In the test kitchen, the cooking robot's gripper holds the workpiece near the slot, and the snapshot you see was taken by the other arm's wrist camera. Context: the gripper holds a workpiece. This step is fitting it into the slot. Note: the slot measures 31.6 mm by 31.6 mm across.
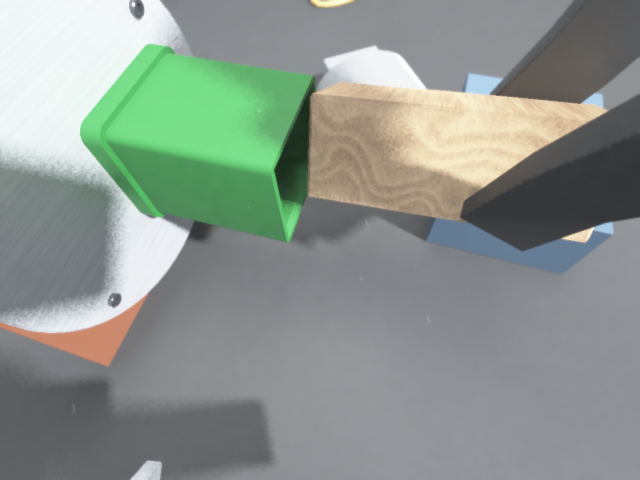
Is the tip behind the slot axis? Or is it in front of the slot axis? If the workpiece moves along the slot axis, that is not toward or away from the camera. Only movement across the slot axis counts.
Behind
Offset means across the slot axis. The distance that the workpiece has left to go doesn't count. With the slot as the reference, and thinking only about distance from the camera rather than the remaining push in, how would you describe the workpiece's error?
Further from the camera than the target
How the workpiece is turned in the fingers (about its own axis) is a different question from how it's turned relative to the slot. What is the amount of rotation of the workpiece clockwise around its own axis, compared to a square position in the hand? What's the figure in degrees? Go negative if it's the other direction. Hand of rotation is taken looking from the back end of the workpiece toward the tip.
31
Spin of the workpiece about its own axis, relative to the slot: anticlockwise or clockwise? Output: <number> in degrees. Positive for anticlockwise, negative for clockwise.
-31
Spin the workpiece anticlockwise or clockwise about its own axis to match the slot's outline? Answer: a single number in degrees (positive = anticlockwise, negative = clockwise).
31
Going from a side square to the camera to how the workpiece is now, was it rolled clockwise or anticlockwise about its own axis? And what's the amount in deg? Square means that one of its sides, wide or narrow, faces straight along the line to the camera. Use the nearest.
Anticlockwise, 15°
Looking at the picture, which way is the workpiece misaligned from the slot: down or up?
Up
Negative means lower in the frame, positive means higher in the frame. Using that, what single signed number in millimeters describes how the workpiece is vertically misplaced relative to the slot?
+10.2 mm
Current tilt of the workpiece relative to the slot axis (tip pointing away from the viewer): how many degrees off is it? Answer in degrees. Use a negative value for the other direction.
3
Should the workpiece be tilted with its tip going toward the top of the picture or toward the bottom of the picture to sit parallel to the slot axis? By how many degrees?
Up, 3°
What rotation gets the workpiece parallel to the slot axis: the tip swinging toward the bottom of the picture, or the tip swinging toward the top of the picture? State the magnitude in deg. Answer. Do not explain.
Up, 3°
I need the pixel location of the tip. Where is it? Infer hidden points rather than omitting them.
(322, 136)
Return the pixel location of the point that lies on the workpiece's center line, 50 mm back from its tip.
(480, 156)
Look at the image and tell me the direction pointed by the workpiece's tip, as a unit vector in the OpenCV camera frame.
[-0.95, -0.19, 0.24]
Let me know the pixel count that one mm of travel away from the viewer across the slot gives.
0.8
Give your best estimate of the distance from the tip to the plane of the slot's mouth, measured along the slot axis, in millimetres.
3.7 mm
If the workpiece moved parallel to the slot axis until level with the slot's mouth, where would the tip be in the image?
(312, 134)
